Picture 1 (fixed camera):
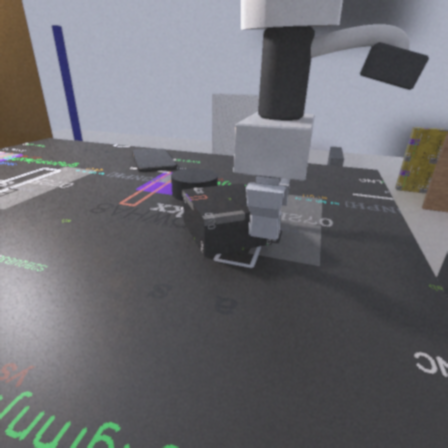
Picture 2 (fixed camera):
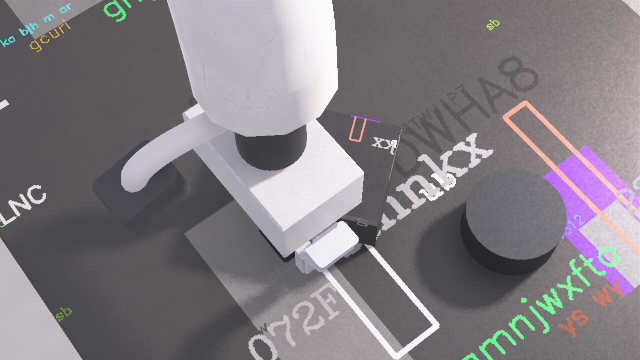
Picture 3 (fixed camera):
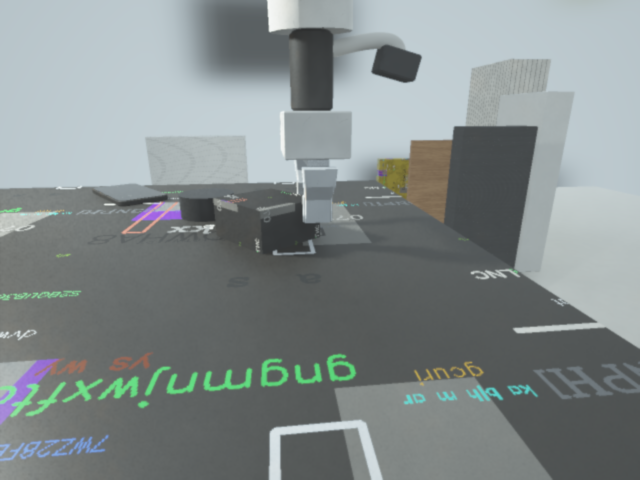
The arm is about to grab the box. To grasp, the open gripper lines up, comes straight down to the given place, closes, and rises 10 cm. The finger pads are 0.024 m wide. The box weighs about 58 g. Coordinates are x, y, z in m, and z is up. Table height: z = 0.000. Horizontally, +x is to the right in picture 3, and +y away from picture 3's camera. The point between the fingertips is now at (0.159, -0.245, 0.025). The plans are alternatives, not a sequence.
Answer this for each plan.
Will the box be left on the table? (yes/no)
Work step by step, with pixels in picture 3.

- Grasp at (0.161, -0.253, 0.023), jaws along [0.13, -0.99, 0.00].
Open fingertips: (310, 206) and (318, 223)
Their height above the table: 0.023 m
Way in: clear.
The fingers overlap it by 0.017 m from their tips.
They meet a corner or a slope.
That's too steep for friction to hold.
Answer: yes

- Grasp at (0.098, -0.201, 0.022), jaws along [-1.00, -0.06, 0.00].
Open fingertips: (229, 204) and (291, 203)
Their height above the table: 0.022 m
Way in: clear.
The fingers overlap it by 0.018 m from their tips.
They meet a corner or a slope.
That's too steep for friction to hold.
Answer: yes
